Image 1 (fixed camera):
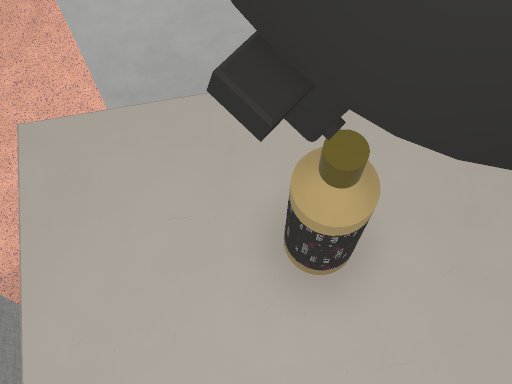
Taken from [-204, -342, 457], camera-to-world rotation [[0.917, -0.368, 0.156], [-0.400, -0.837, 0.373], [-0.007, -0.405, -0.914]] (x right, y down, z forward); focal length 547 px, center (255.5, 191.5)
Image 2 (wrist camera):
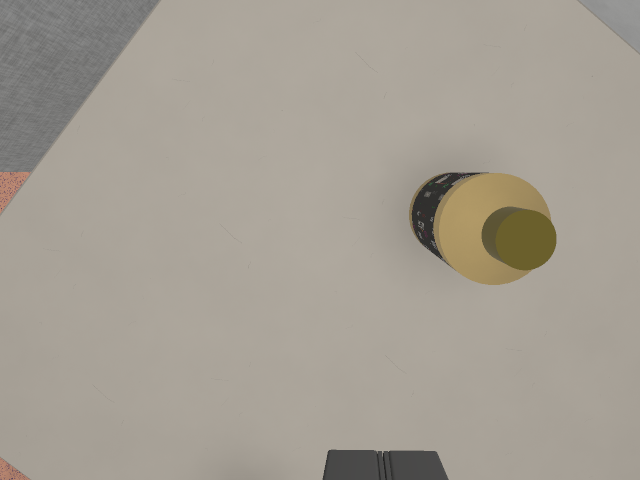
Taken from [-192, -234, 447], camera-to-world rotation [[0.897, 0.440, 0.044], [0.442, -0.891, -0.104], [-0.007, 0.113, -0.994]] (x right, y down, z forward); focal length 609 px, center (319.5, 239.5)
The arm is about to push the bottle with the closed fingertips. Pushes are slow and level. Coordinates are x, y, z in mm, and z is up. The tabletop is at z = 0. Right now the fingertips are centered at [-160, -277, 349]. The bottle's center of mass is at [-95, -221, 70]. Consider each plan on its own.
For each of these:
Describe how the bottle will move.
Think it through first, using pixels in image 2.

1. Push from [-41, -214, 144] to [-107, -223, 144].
Center of mass: [473, 222]
Path: [610, 268] to [485, 226]
The push is 144 mm up, and the edge of the base is 30 mm past the center of mass.
Tipping takes table friction over about 0.2, and most tables have more.
Answer: It starts to tip over.

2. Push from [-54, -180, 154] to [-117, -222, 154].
Center of mass: [473, 222]
Path: [631, 197] to [475, 219]
The push is 154 mm up, and the edge of the base is 30 mm past the center of mass.
Tipping takes table friction over about 0.2, and most tables have more.
Answer: It starts to tip over.
